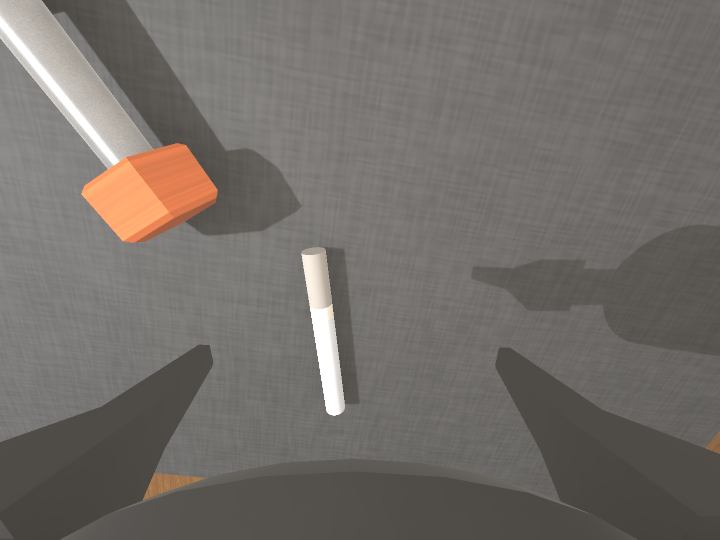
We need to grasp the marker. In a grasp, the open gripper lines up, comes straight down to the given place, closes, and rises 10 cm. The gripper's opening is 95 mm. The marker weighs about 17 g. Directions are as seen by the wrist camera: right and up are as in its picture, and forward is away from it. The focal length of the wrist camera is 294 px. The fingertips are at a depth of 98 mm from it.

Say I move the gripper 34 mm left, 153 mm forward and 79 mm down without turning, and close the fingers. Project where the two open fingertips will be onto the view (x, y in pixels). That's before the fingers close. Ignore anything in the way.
(261, 395) and (373, 395)

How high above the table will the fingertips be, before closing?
3 mm

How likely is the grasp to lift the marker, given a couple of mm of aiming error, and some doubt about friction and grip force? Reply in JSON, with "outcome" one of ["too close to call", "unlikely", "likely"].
{"outcome": "likely"}

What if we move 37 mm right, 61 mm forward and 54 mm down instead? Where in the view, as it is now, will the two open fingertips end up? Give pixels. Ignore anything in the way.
(337, 421) and (512, 422)

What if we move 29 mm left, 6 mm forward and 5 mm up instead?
(137, 336) and (407, 338)
